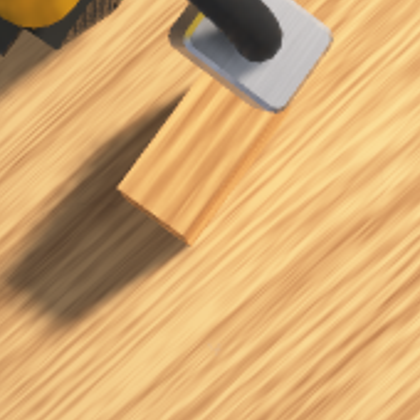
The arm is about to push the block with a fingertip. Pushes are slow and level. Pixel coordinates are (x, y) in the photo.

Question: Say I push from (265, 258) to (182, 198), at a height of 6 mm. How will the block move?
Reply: It slides, and turns clockwise by about 15° (seen from above).
